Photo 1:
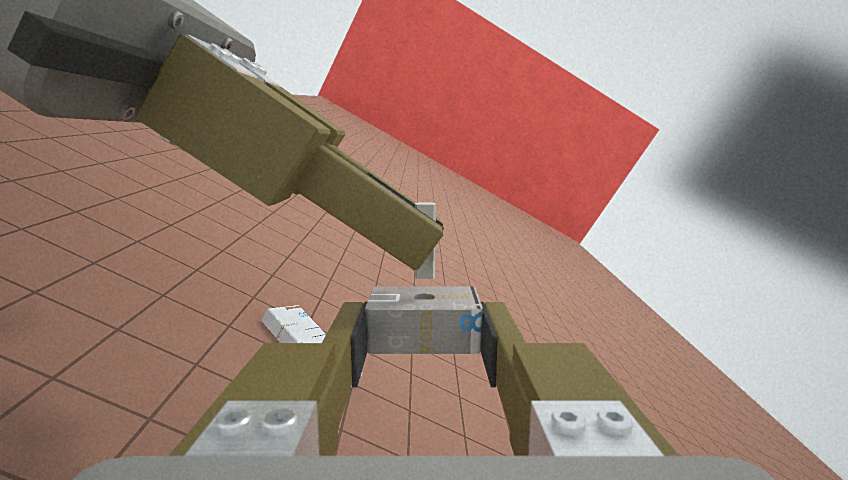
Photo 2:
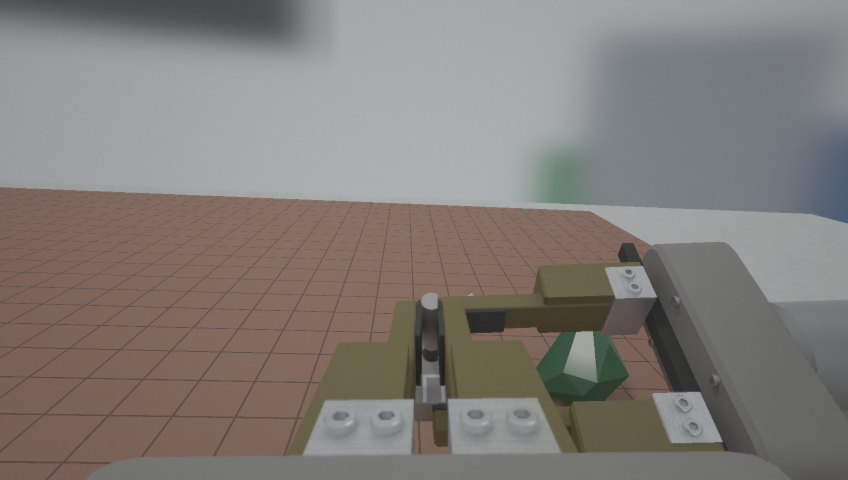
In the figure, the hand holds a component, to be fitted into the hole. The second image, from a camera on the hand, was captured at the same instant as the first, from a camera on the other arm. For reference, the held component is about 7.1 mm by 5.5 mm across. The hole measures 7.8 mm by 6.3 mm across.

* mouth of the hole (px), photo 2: [432, 353]
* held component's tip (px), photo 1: [424, 277]
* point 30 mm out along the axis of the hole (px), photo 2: [431, 308]
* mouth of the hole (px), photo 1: [424, 297]
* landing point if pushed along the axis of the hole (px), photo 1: [424, 297]
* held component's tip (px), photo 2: [431, 342]
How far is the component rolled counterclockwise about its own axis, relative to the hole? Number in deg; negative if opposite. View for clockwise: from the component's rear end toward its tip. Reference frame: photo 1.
0
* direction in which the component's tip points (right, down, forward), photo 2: [0.02, 0.70, 0.71]
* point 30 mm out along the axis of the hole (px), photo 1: [424, 215]
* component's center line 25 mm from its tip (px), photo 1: [425, 208]
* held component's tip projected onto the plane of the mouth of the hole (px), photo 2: [432, 352]
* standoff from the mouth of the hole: 7.5 mm
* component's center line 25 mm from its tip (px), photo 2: [431, 303]
